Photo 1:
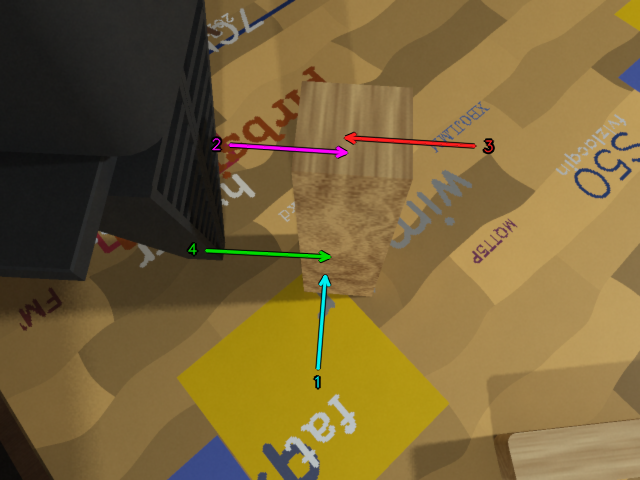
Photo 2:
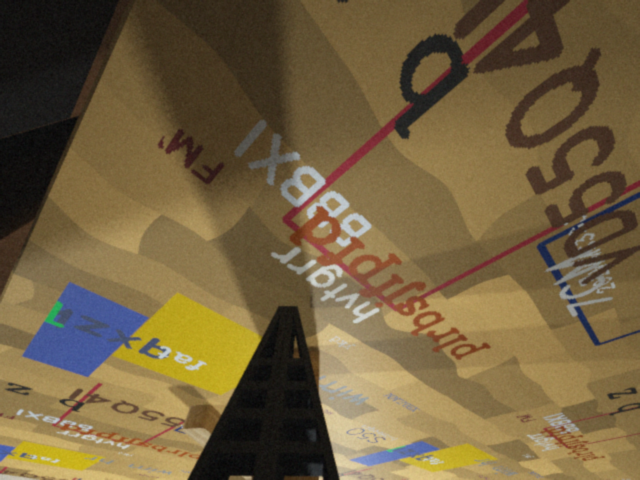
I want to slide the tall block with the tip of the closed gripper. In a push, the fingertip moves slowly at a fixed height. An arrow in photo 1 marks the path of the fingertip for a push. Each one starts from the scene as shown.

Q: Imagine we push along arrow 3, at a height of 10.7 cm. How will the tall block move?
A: It starts to tip over.

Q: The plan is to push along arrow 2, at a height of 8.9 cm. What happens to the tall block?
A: It starts to tip over.
